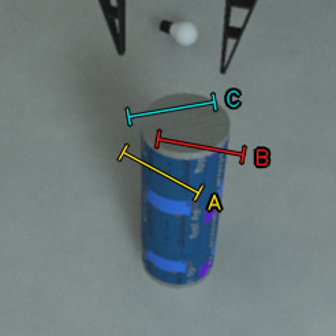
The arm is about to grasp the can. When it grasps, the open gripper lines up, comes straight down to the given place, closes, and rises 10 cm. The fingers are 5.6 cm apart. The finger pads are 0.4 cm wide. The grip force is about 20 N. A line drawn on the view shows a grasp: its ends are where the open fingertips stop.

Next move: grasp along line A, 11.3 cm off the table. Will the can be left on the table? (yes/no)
yes
